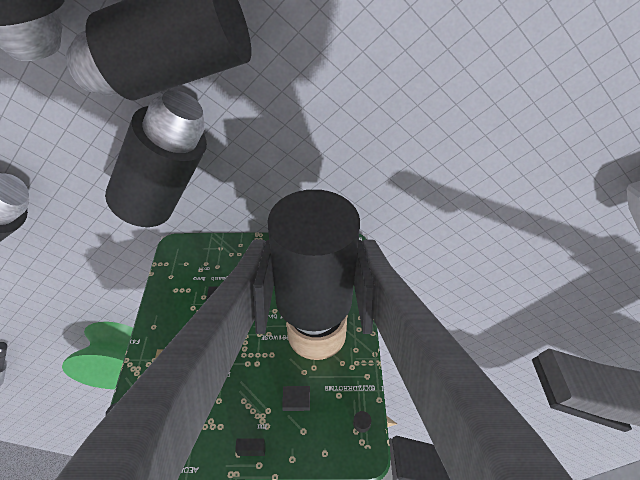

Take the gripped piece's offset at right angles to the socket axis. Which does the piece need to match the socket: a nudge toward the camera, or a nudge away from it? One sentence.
It needs a nudge away from the camera.
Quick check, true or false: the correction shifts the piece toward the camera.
False
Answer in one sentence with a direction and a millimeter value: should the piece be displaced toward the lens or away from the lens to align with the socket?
It should be displaced 2.4 mm away from the lens.
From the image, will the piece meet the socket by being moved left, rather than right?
No
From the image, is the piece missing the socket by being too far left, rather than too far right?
Yes
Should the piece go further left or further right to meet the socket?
right
